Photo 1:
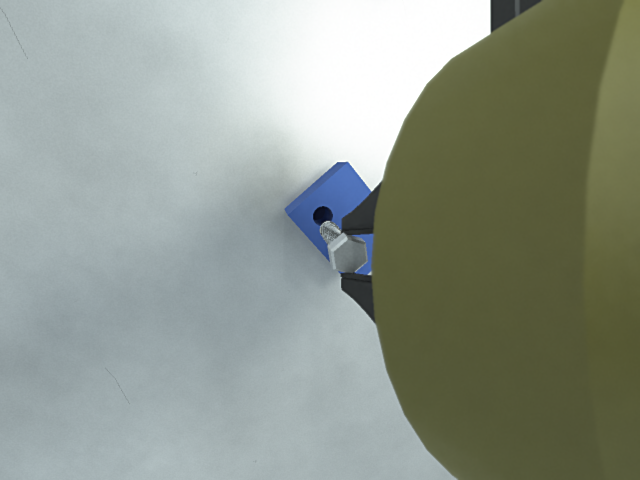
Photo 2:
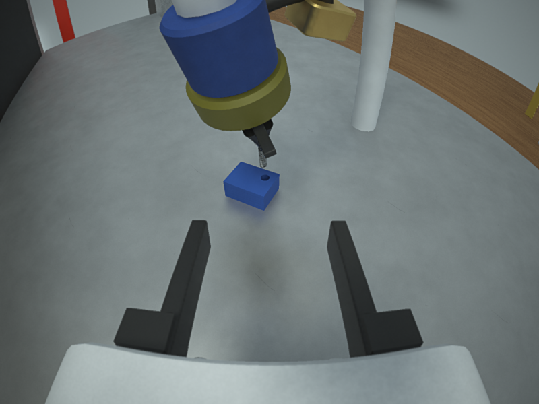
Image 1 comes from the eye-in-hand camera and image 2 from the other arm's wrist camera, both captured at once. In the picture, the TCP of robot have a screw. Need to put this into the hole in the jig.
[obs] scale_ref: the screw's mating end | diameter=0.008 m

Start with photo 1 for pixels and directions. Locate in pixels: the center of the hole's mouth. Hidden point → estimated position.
(322, 216)

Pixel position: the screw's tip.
(328, 229)

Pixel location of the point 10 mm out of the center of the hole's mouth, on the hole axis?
(327, 219)

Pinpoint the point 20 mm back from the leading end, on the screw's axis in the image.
(340, 244)

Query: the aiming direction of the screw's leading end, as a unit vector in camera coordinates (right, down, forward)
[-0.20, -0.31, 0.93]

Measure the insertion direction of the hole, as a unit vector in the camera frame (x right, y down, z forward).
[-0.17, -0.21, 0.96]

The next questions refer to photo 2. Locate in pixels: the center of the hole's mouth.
(265, 177)

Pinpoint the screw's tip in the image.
(263, 165)

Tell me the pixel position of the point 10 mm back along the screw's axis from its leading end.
(262, 157)

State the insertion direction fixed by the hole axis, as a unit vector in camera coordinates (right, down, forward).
[0.00, 0.68, 0.73]

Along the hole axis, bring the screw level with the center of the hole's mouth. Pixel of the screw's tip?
(263, 175)

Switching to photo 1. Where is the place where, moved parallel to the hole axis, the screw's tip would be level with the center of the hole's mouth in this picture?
(322, 224)

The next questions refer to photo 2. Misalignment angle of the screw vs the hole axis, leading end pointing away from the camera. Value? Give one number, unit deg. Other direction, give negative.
-4.6

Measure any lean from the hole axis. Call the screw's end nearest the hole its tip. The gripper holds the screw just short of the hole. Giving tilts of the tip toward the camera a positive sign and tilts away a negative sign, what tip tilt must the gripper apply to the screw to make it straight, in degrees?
-4.6°

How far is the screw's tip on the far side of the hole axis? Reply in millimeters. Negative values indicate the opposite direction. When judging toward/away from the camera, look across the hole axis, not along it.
3.5

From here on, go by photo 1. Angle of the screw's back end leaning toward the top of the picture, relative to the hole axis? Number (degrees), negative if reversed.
-5.7

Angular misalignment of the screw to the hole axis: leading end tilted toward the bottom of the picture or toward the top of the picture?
Up
